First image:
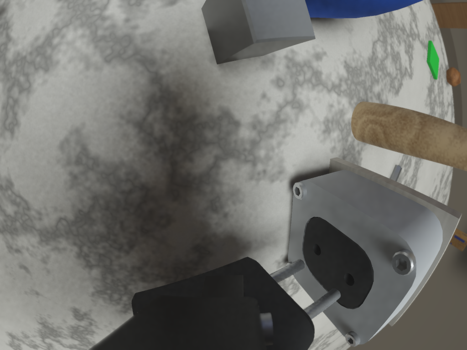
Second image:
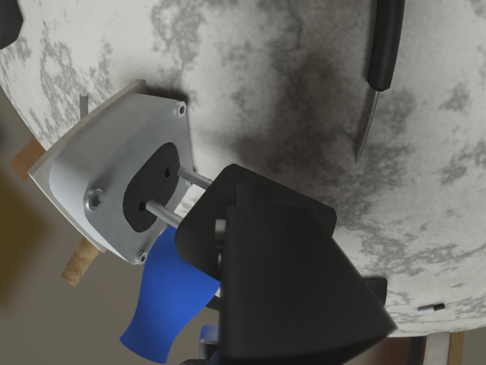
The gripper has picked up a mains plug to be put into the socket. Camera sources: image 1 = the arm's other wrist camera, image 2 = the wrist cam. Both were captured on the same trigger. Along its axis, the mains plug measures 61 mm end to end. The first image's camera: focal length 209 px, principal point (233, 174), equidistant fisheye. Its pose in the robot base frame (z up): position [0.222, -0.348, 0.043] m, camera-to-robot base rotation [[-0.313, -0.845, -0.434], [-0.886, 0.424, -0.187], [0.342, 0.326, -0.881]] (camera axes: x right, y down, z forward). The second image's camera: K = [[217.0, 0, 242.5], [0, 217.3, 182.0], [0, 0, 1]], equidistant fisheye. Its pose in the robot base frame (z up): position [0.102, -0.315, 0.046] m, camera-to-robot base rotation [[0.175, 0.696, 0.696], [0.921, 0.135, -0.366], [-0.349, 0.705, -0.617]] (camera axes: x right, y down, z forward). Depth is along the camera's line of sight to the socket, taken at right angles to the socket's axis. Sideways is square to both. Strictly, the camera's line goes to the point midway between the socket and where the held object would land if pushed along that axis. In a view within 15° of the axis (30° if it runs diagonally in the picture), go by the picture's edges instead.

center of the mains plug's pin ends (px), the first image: (318, 277)
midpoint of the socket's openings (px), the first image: (332, 263)
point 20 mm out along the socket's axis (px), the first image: (286, 286)
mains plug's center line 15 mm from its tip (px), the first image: (286, 297)
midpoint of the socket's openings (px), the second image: (155, 187)
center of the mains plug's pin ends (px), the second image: (164, 186)
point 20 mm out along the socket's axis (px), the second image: (198, 204)
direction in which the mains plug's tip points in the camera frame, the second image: [-0.88, -0.41, 0.23]
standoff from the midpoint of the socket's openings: 5.7 mm
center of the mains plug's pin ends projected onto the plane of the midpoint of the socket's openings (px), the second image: (153, 181)
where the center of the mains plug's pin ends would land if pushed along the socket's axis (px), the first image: (330, 271)
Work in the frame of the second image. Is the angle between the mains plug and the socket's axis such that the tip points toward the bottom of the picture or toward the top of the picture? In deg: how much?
up, 7 degrees
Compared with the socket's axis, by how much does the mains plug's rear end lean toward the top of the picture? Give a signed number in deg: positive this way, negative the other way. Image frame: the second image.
-7
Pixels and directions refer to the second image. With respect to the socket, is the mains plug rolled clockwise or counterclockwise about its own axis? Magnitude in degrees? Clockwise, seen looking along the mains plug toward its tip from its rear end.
0 degrees
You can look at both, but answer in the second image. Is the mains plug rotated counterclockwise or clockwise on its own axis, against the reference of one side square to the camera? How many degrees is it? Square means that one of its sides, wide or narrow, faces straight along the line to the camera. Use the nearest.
clockwise, 26 degrees
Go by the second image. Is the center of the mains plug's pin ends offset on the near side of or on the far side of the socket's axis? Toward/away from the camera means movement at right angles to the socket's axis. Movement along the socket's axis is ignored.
near side
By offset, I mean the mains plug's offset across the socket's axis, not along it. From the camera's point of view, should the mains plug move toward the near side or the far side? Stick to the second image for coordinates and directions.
Toward the far side.
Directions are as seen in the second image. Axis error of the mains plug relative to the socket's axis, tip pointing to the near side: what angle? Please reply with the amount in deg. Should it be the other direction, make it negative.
-2
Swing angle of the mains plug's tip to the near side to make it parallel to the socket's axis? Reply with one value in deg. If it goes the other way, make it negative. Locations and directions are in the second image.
2
